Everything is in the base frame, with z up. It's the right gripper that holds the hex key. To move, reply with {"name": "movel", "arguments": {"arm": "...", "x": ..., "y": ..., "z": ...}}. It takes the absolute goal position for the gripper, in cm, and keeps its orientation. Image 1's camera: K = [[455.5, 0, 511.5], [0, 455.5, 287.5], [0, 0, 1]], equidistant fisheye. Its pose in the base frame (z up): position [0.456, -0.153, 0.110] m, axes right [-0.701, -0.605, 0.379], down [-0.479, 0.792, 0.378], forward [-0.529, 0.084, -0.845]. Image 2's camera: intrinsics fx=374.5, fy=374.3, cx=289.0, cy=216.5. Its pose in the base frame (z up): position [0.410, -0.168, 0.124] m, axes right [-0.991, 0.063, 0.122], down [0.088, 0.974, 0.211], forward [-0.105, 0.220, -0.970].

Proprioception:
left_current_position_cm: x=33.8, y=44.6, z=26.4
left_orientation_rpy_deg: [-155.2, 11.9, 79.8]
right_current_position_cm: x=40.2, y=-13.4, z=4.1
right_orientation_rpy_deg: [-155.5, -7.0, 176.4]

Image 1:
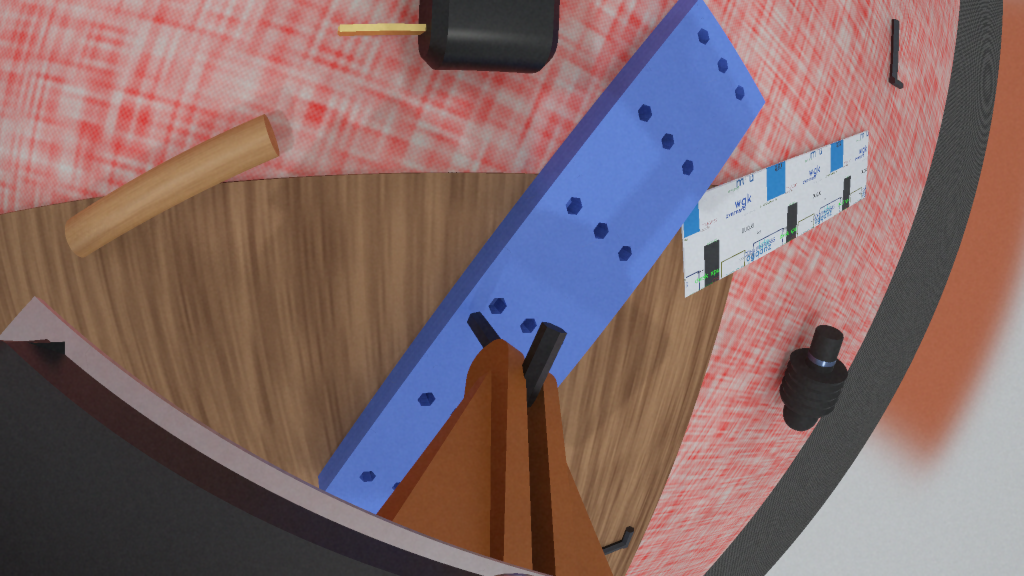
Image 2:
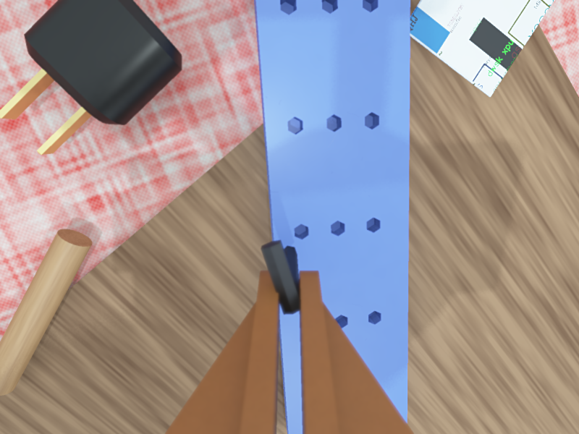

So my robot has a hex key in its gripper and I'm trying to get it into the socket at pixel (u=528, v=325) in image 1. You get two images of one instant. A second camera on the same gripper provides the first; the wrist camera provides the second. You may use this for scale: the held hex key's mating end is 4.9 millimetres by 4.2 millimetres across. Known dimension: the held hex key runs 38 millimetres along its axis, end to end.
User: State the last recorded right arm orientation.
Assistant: [-155.5, -7.0, 176.4]
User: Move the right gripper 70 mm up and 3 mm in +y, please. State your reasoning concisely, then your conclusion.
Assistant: Now at x=40.2, y=-13.4, z=4.1
Move by x=0.0, y=0.3, z=7.0
x: 40.2 + 0.0 = 40.2
y: -13.4 + 0.3 = -13.1
z: 4.1 + 7.0 = 11.1
Answer: {"name": "movel", "arguments": {"arm": "right", "x": 40.2, "y": -13.1, "z": 11.1}}
